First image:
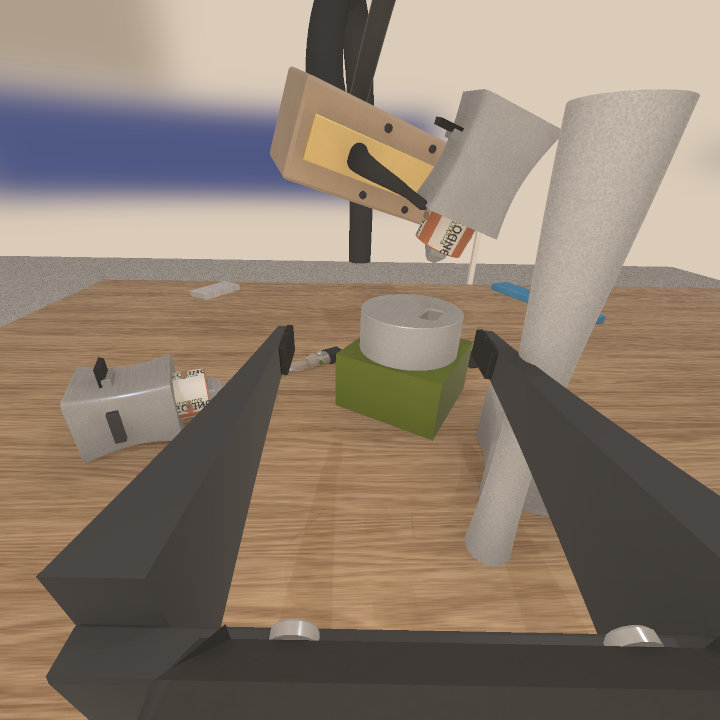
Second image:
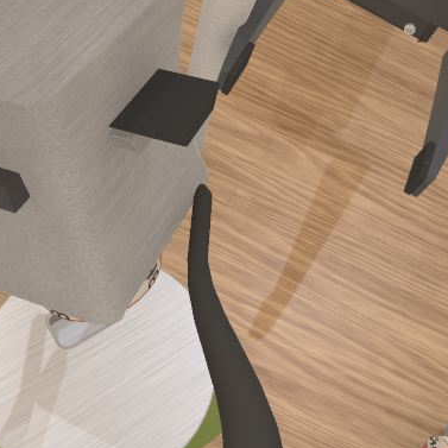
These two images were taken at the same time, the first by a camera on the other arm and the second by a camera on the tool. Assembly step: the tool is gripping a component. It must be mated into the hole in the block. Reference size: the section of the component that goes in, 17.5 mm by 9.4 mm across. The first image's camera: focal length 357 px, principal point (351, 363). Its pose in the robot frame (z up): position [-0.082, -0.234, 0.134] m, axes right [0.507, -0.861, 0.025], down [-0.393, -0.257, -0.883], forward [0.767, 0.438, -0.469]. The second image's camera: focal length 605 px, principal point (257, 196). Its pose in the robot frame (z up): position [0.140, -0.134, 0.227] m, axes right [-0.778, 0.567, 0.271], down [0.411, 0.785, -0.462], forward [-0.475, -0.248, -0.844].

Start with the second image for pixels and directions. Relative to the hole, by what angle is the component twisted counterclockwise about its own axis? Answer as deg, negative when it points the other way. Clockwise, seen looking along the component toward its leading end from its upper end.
+31

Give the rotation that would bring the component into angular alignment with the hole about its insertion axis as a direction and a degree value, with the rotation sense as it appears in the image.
clockwise 31 deg

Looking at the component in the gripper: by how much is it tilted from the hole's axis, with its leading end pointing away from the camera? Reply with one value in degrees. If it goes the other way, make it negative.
-16

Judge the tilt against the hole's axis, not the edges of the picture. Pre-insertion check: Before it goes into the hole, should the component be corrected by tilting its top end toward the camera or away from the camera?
Its top end should be tilted 16° toward the camera.

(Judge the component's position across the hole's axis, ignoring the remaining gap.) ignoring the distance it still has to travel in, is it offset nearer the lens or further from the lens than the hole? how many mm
nearer the lens, 3 mm

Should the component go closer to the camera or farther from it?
Farther

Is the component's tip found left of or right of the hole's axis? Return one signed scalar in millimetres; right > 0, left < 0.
+4

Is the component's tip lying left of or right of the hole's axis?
right

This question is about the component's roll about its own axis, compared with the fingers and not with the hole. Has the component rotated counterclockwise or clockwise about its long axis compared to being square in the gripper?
clockwise

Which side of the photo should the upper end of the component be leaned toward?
The right.

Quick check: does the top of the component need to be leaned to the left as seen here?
No.
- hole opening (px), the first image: (431, 314)
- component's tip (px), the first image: (429, 259)
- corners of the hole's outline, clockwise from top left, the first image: (418, 317), (428, 308), (444, 311), (434, 320)
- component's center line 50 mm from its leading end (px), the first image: (482, 161)
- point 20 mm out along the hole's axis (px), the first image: (436, 280)
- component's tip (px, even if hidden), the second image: (106, 288)
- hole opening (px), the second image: (85, 315)
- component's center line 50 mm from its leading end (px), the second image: (52, 111)
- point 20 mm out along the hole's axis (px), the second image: (88, 291)
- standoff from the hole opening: 31 mm
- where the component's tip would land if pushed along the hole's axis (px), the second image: (99, 326)
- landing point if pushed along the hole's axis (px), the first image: (423, 313)

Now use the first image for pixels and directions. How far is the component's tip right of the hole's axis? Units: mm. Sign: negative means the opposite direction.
-5

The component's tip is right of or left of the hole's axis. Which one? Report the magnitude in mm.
left, 5 mm
